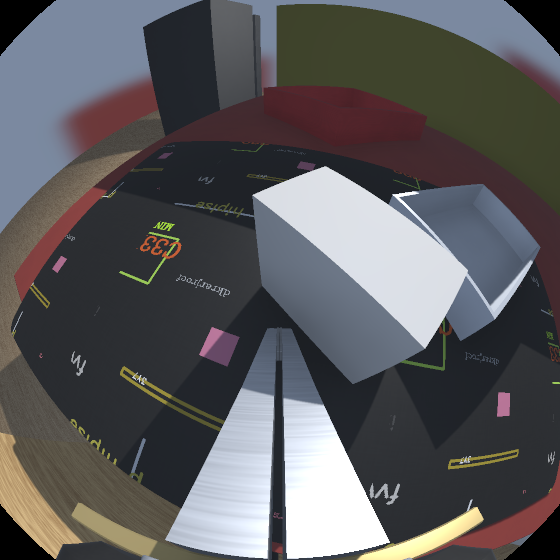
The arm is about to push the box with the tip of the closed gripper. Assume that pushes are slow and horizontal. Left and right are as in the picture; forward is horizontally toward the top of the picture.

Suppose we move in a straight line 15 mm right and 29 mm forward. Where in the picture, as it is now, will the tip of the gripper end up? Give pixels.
(301, 291)

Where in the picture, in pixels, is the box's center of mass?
(344, 279)

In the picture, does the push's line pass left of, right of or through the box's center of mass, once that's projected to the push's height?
Left of it

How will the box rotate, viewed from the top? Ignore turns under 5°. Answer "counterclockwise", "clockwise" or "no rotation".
clockwise

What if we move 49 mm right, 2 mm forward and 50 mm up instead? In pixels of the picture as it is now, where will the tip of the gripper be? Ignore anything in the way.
(387, 285)
